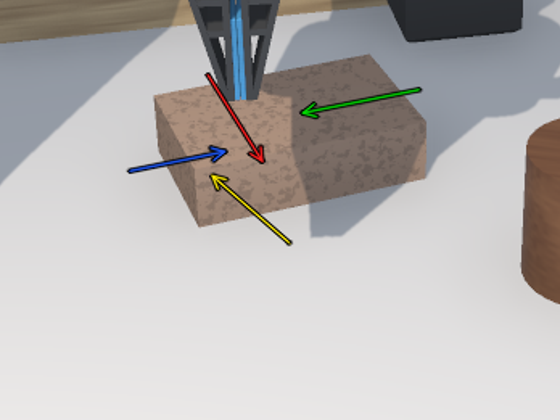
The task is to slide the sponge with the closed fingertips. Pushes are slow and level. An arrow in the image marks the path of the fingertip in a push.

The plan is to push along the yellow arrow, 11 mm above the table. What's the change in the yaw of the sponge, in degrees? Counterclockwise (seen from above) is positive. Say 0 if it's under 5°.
-21
